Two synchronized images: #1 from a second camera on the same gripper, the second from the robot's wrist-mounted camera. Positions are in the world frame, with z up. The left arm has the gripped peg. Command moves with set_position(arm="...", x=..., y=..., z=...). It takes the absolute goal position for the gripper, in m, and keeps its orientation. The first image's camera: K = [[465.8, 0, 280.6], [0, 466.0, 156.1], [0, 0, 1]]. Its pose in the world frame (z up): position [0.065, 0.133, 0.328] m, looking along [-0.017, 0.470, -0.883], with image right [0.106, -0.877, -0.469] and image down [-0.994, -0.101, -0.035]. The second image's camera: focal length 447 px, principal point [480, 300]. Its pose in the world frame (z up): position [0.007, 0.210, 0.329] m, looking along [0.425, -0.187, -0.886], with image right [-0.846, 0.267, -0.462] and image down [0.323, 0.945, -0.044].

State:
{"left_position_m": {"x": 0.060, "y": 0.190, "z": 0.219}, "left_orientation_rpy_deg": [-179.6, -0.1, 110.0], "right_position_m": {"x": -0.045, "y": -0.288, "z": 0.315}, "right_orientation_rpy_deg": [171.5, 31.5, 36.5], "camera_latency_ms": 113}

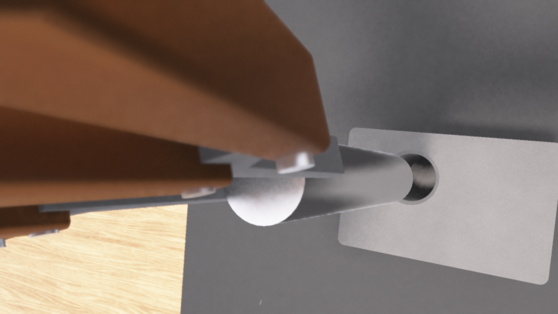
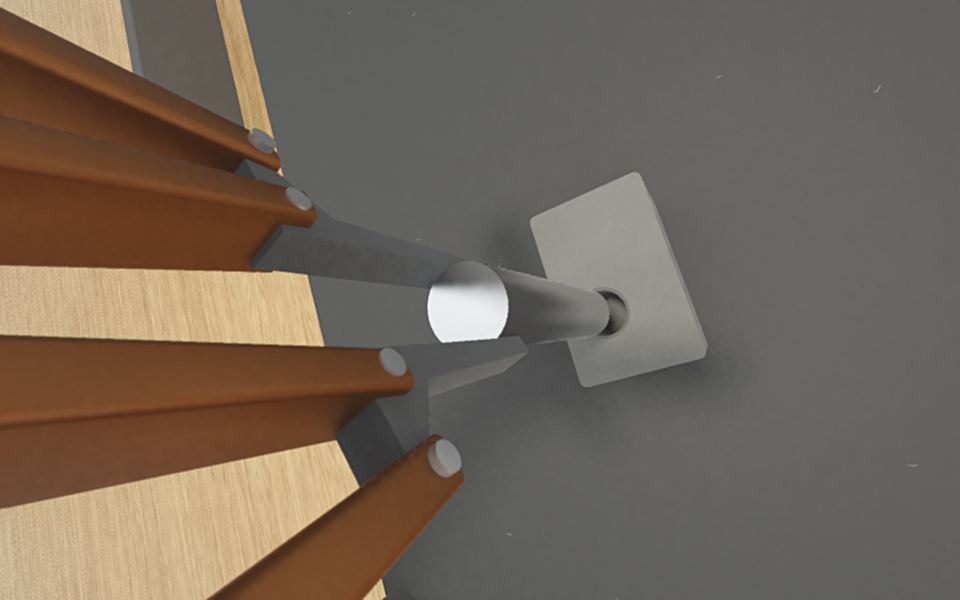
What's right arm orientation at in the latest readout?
[171.5, 31.5, 36.5]

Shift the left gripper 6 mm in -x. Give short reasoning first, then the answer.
Now at {"x": 0.060, "y": 0.190, "z": 0.219}
Move by {"x": -0.006, "y": 0.000, "z": 0.000}
x: 0.060 - 0.006 = 0.054
y: 0.190 + 0.000 = 0.190
z: 0.219 + 0.000 = 0.219
Answer: set_position(arm="left", x=0.054, y=0.190, z=0.219)

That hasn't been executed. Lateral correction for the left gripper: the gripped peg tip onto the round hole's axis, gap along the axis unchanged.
set_position(arm="left", x=0.060, y=0.189, z=0.219)
